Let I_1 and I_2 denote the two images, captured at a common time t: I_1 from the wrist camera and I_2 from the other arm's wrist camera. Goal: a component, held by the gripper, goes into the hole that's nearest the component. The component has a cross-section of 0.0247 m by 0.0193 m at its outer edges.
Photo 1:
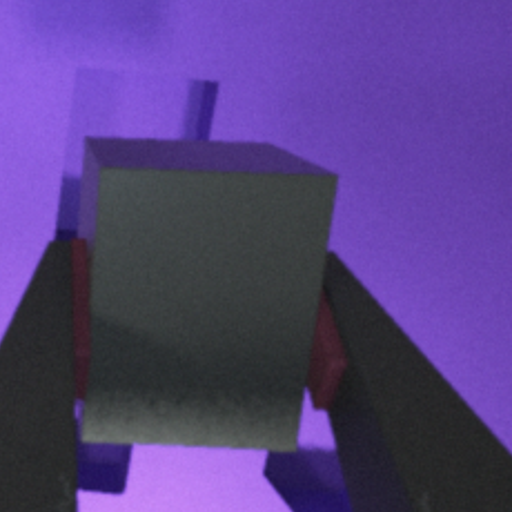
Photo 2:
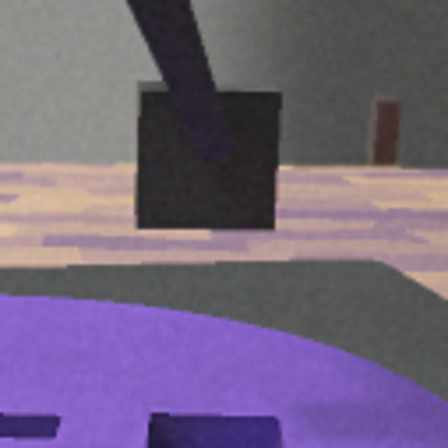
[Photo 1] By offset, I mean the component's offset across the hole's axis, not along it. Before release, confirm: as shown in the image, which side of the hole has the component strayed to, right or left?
Left
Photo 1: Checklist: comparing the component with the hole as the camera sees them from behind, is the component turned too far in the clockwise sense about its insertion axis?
No
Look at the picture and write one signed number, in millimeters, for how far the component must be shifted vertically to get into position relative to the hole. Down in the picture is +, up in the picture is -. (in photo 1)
-4 mm
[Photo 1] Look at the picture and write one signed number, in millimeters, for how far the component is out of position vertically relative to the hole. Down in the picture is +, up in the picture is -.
+4 mm
